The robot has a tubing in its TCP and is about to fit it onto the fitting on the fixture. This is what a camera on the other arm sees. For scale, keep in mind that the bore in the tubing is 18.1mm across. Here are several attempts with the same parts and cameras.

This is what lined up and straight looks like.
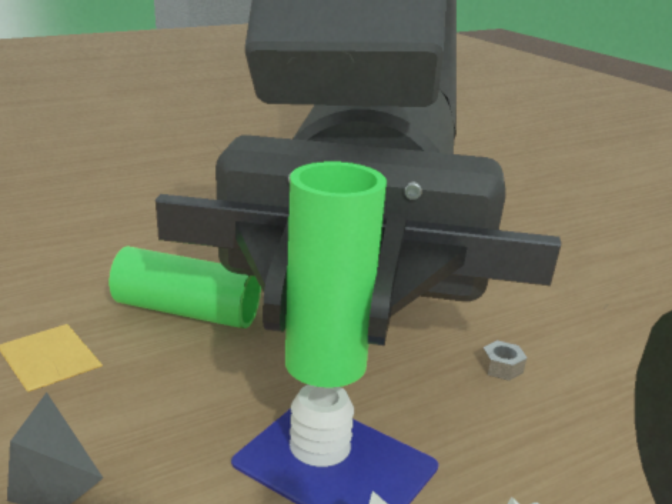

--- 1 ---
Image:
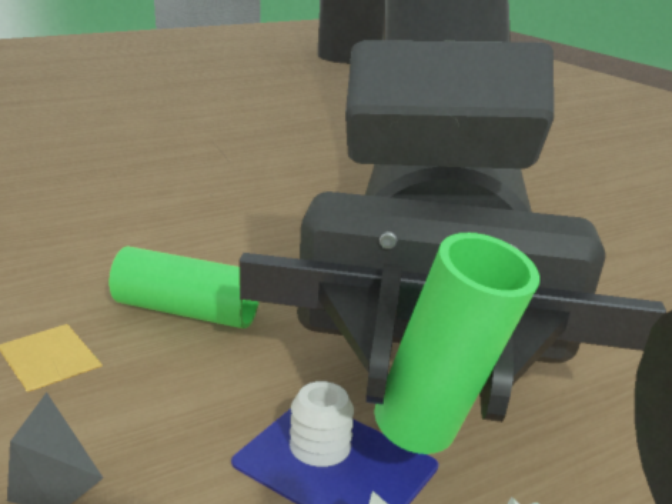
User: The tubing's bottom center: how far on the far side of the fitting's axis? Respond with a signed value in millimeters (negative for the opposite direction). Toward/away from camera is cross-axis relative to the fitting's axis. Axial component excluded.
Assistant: -9
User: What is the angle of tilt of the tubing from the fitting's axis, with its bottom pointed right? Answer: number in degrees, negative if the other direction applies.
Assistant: -11
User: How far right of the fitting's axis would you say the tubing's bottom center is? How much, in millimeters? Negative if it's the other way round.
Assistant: +25
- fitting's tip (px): (323, 396)
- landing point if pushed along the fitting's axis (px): (413, 428)

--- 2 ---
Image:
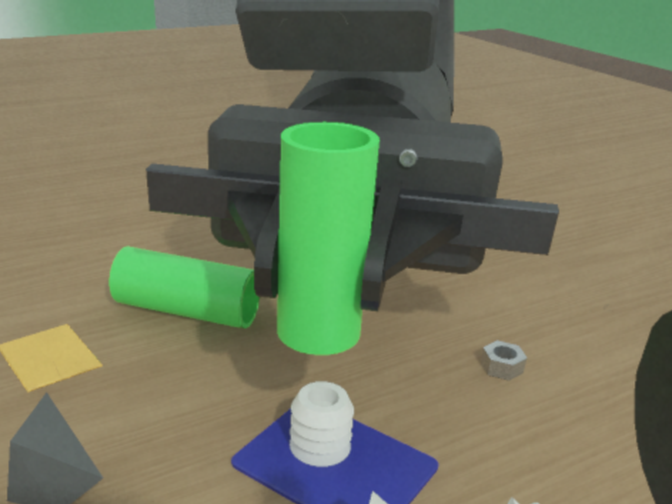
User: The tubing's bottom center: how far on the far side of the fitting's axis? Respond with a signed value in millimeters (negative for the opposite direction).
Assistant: +1
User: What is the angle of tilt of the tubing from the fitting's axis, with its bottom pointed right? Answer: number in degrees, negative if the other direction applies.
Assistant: 0
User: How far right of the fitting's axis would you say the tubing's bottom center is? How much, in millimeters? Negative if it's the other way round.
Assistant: -2
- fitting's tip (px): (323, 396)
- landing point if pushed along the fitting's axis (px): (314, 393)

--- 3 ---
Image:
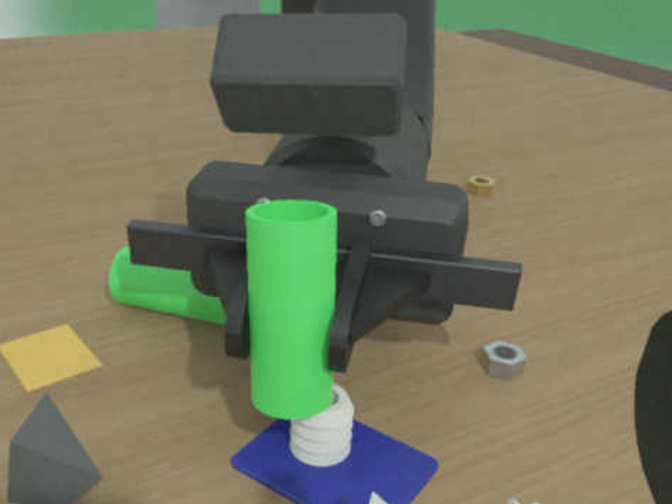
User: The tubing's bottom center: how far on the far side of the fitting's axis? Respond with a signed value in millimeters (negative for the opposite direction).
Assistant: -4
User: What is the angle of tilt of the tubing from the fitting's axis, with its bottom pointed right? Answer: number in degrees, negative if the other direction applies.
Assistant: +2
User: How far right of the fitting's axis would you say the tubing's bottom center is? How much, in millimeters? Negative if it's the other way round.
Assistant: -9
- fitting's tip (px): (323, 396)
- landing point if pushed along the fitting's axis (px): (292, 403)

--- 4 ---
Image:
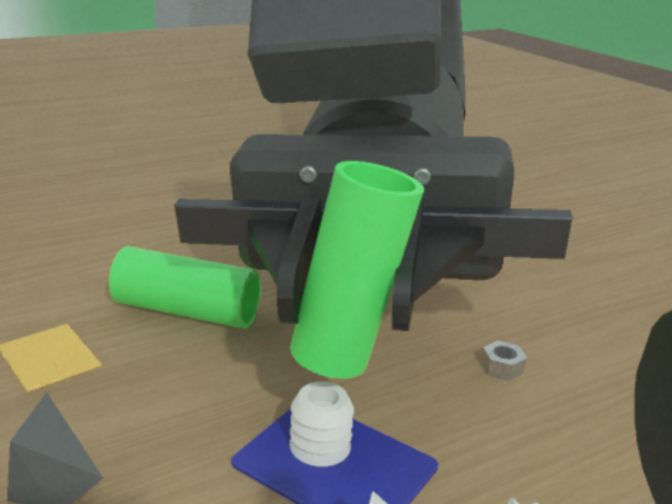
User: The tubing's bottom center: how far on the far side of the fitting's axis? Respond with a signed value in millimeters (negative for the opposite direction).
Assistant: +6
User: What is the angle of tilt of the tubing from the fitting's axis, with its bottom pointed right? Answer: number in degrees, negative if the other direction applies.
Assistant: -10
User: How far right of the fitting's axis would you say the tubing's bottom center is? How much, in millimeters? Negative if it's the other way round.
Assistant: +1
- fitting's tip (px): (323, 396)
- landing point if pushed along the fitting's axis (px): (326, 383)
